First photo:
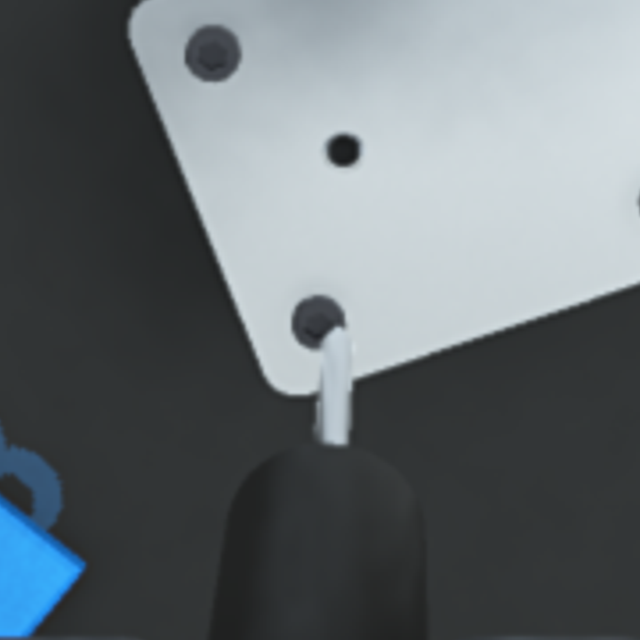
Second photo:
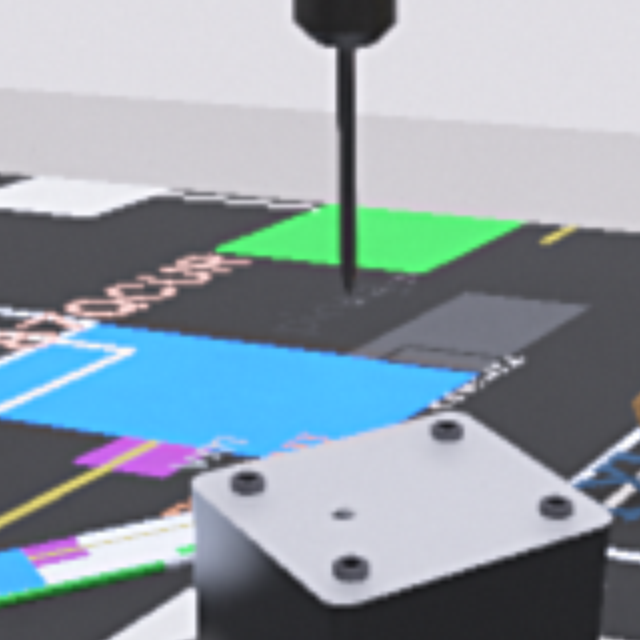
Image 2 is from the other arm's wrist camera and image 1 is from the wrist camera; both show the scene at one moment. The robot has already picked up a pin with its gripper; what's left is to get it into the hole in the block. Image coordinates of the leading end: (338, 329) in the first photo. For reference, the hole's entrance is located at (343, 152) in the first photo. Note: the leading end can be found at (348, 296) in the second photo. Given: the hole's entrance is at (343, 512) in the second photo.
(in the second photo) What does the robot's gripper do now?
Shift the pin 0.003 m to the far side. Then guide it straight in.
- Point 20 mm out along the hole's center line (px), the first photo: (345, 238)
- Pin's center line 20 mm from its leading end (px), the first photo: (330, 459)
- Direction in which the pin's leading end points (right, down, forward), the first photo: [0.04, -0.30, 0.95]
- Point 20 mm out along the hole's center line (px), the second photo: (346, 353)
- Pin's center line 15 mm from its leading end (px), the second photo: (347, 160)
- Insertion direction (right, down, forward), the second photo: [-0.08, 0.86, 0.50]
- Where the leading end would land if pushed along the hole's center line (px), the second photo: (344, 526)
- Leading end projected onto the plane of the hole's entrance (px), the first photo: (336, 194)
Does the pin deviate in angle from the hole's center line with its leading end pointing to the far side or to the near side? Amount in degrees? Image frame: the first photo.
0°
